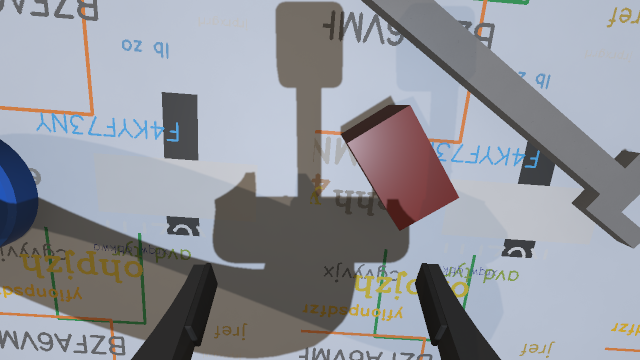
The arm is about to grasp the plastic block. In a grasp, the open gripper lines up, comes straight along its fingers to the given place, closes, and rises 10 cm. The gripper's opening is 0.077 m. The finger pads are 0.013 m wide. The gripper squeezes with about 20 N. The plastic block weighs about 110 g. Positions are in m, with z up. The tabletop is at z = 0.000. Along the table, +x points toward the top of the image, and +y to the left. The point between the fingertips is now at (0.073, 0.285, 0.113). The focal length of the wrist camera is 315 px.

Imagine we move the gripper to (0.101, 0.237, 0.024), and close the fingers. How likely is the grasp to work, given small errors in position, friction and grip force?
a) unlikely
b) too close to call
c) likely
c

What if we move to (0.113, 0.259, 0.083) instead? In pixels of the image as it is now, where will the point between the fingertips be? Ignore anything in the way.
(373, 156)

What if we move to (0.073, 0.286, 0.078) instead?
(312, 236)

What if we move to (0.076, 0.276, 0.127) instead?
(341, 289)

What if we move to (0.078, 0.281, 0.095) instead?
(324, 243)

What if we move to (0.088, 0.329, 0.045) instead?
(238, 189)

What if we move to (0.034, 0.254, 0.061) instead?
(370, 288)

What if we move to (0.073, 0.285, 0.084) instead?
(316, 241)

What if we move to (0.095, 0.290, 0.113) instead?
(302, 220)
